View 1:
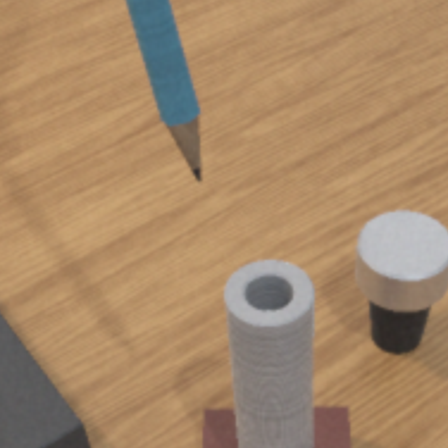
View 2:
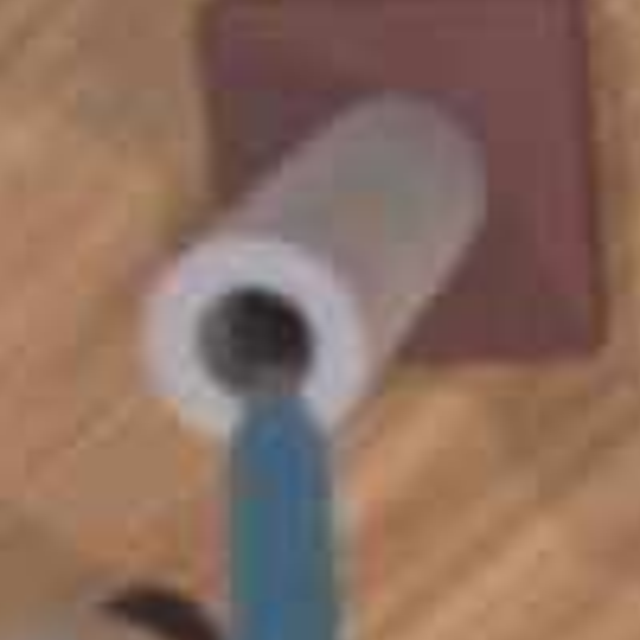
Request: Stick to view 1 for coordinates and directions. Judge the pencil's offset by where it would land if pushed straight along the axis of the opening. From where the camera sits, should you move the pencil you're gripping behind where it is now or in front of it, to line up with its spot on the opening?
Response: Behind

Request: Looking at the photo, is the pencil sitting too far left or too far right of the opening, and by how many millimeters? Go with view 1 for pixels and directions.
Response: Too far left, 12.9 mm

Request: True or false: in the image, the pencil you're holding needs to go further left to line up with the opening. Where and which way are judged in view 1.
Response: False

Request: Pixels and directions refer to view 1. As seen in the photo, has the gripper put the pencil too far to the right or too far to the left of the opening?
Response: It has put it too far to the left.

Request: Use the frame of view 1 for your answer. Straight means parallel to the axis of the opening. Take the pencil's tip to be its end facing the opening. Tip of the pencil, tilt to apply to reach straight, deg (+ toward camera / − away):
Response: -13°

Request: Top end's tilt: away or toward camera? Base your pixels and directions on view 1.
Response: away

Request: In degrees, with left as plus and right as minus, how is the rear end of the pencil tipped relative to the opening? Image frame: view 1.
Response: +10°

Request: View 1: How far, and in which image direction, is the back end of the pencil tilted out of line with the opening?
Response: 10° to the left
